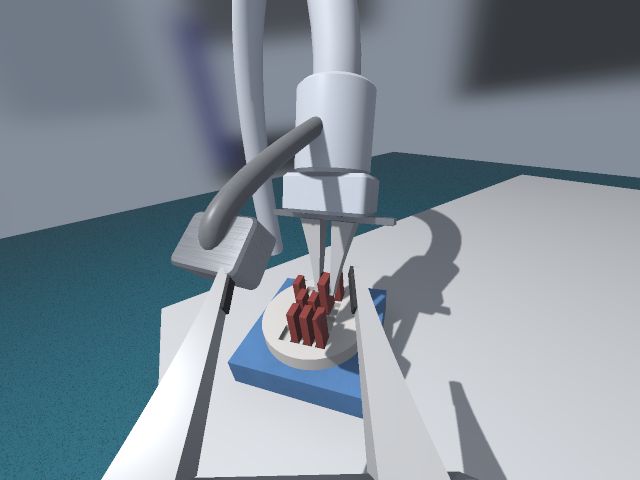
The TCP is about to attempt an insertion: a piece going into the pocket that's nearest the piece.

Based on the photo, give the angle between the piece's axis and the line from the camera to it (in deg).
40

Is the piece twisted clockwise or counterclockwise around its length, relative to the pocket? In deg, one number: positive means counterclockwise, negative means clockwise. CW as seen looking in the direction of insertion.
-7

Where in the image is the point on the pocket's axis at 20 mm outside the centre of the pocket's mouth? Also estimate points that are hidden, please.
[327, 309]

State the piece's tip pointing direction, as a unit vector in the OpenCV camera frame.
[0.12, 0.82, 0.56]

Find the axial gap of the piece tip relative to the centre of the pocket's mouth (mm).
20.5

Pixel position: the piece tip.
[328, 308]

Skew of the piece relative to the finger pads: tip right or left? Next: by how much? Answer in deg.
2° left

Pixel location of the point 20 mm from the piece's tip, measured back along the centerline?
[326, 295]

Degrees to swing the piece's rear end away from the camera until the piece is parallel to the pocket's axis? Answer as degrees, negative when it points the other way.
7

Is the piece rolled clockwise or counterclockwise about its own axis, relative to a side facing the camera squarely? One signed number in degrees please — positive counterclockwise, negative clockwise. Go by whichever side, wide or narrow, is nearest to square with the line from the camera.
-30

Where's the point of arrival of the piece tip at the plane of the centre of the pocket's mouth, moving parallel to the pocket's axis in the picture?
[330, 322]
